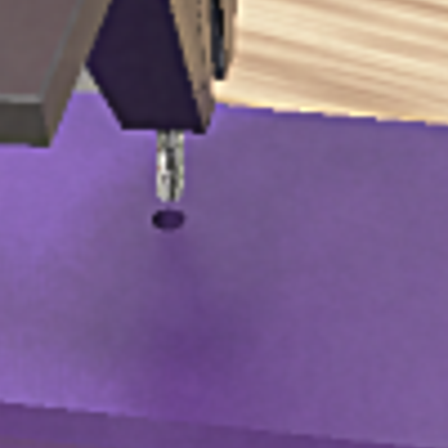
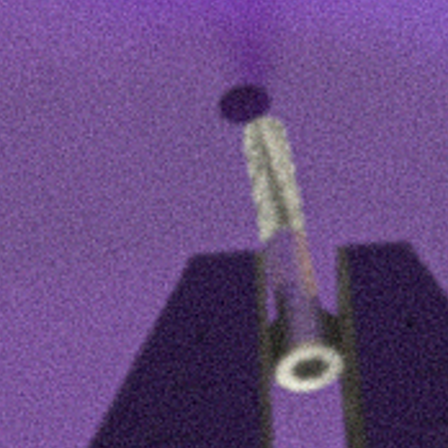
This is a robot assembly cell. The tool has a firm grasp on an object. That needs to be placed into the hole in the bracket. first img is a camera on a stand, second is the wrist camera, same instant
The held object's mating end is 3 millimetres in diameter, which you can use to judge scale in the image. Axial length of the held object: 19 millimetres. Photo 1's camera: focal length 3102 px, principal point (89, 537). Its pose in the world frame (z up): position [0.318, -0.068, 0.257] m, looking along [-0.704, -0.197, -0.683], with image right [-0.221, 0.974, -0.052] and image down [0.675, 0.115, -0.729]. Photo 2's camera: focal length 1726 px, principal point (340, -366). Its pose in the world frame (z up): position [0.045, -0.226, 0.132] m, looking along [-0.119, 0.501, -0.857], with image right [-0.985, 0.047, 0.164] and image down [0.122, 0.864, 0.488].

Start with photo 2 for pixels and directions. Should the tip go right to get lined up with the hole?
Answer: no
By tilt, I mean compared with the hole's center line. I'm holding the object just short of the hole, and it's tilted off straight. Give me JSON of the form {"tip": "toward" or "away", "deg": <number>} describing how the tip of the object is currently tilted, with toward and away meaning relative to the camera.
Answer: {"tip": "toward", "deg": 2}
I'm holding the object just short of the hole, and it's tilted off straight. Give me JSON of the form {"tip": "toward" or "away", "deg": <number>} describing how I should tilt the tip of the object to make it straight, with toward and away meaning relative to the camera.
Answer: {"tip": "away", "deg": 2}
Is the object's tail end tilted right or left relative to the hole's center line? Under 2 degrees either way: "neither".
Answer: neither
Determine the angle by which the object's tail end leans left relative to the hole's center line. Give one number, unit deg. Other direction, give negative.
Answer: -1
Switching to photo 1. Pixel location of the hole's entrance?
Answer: (168, 219)
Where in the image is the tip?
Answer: (169, 194)
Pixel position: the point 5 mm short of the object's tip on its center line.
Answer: (170, 158)
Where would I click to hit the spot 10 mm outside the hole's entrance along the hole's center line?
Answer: (165, 148)
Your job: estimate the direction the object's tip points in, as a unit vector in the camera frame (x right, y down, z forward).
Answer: [0.01, 0.74, 0.68]
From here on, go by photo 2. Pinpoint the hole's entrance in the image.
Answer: (244, 104)
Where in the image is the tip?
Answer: (263, 131)
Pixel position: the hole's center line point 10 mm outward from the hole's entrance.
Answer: (261, 210)
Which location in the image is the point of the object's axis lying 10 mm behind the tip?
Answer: (285, 245)
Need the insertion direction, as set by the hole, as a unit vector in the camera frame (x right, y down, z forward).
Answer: [-0.16, -0.49, 0.86]
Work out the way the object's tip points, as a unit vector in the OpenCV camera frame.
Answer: [-0.18, -0.52, 0.84]
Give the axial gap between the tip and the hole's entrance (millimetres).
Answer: 2.9
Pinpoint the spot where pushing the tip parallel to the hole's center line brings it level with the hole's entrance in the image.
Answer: (258, 102)
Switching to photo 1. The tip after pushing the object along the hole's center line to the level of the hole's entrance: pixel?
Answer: (170, 214)
